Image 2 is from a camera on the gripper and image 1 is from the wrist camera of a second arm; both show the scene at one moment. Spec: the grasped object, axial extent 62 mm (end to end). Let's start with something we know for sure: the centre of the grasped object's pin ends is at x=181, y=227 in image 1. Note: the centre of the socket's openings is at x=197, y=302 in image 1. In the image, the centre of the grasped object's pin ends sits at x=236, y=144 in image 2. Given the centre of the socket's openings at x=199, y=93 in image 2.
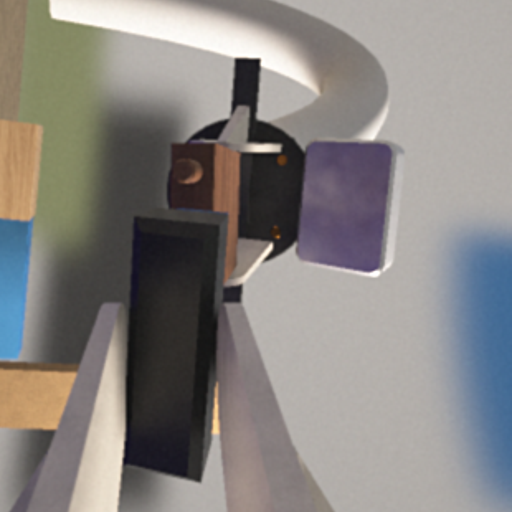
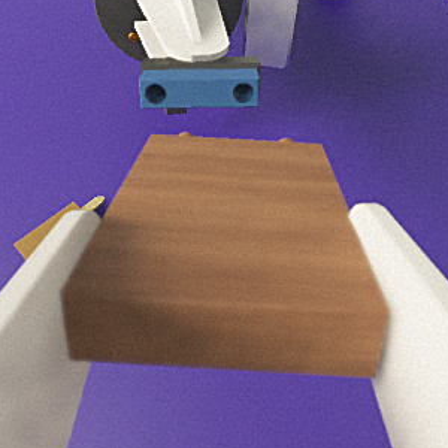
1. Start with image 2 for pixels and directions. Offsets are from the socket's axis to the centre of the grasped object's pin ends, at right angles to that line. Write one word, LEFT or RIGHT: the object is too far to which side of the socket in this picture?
RIGHT

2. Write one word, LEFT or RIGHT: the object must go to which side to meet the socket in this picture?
LEFT

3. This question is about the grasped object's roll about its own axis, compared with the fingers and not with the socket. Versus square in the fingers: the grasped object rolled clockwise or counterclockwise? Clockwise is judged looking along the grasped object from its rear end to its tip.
clockwise

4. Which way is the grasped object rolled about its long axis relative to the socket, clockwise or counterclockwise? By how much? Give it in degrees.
clockwise, 3°

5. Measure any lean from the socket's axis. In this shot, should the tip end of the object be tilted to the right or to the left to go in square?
It should be tilted to the left.

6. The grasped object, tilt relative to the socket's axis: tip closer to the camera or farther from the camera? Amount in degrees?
farther, 1°

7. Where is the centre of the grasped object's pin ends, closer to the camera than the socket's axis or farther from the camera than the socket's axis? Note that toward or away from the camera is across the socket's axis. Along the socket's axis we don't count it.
farther

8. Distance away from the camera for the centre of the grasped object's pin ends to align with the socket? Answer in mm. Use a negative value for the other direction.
-7.6
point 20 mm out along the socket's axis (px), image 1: x=213, y=274
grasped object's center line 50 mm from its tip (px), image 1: x=217, y=211
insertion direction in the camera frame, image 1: [-0.22, 0.11, -0.97]
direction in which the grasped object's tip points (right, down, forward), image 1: [-0.24, 0.05, -0.97]
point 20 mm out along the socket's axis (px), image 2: x=195, y=117
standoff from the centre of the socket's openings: 19.1 mm
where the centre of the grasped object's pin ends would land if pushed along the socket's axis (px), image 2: x=234, y=118
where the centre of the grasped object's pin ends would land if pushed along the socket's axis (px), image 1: x=159, y=244

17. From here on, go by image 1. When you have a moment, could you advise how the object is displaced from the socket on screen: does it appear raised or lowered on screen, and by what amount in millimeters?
Raised, 10.8 mm
